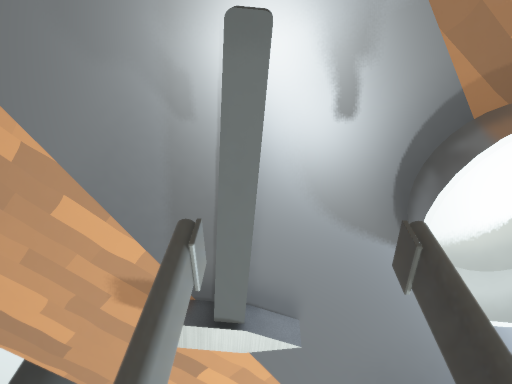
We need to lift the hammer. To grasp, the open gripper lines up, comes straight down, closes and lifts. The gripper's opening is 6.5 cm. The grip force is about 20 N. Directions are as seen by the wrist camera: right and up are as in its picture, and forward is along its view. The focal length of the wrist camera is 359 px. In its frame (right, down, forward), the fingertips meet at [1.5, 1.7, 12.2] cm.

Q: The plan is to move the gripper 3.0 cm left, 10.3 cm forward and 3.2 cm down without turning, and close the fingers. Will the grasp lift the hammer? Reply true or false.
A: true
